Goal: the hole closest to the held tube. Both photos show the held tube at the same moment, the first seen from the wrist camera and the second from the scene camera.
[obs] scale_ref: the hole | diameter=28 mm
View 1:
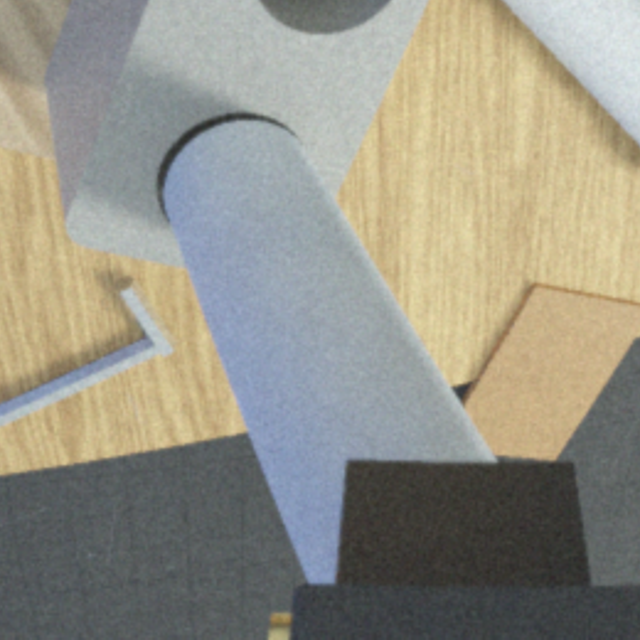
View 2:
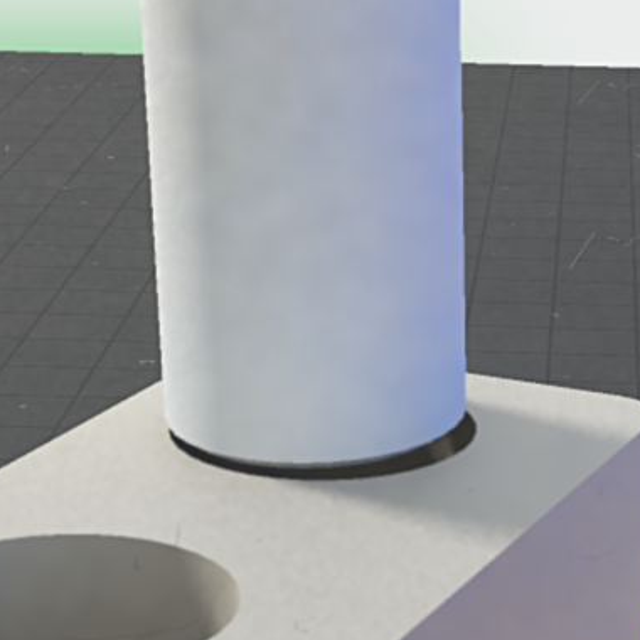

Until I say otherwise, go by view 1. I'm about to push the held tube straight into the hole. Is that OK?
Not yet. Shift the held tube 0.9 mm towards the camera. Then slide it straight in.
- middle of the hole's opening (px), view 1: (233, 181)
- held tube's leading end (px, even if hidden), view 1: (238, 185)
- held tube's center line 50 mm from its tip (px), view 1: (321, 359)
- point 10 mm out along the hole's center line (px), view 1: (245, 211)
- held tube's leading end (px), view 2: (316, 418)
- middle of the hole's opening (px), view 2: (323, 426)
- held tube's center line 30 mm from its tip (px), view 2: (304, 95)
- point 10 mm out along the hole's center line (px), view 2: (322, 321)
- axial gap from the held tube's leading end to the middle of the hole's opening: 0.6 mm
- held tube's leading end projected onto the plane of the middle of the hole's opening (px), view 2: (316, 424)
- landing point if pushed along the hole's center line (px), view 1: (237, 184)
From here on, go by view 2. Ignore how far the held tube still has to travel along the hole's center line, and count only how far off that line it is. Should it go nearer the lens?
Yes
